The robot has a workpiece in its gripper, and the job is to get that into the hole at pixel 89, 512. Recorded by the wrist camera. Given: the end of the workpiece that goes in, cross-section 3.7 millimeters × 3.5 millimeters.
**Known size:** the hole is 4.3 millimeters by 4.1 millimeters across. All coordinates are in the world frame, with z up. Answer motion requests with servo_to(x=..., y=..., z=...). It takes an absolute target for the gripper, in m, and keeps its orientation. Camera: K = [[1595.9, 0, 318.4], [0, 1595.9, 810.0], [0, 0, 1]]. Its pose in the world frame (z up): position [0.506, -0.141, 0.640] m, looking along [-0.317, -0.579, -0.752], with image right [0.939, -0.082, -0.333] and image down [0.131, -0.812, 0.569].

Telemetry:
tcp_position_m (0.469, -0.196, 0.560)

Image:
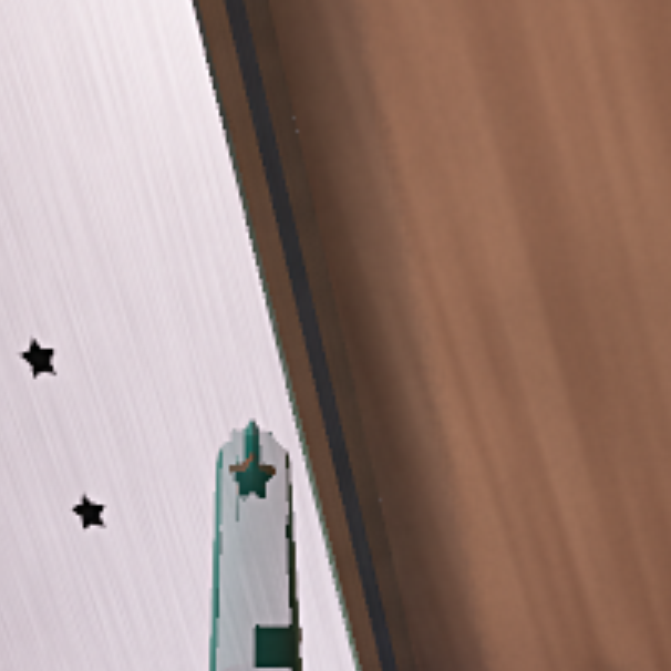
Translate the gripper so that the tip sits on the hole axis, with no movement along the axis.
servo_to(x=0.443, y=-0.212, z=0.560)
